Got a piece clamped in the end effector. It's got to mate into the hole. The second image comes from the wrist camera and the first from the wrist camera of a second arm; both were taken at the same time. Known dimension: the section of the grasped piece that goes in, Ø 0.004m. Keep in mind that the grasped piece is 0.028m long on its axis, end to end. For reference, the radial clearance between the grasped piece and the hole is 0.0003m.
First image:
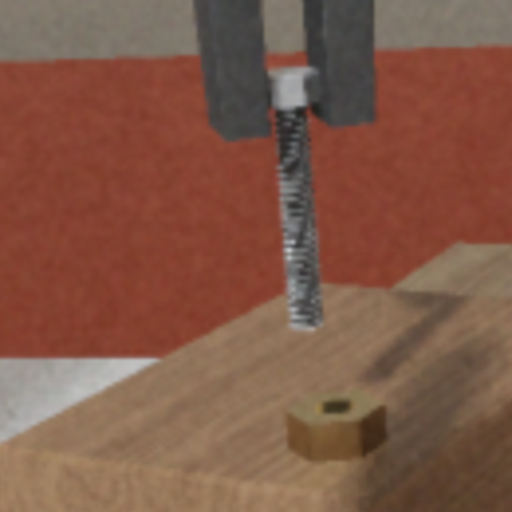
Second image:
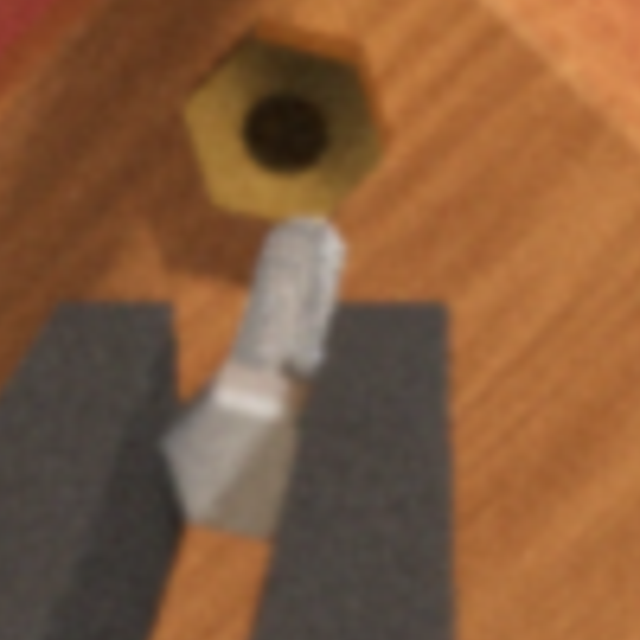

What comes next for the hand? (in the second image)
Shift the piece 2.8 mm left and 3.0 mm to the near side. Then slide it straight in.
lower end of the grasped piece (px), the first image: (306, 325)
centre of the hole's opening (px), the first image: (335, 406)
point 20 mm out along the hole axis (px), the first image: (321, 226)
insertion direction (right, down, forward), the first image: [0.07, 1.00, 0.05]
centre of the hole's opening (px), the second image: (284, 134)
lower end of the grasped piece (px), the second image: (305, 252)
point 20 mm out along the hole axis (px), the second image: (242, 256)
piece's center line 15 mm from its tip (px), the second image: (275, 357)
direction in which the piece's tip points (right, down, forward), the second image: [0.00, -0.35, 0.94]
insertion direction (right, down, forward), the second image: [0.00, -0.35, 0.94]
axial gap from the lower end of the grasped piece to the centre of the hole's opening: 8.3 mm
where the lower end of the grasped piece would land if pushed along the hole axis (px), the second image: (319, 202)
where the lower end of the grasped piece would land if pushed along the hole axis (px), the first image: (312, 399)
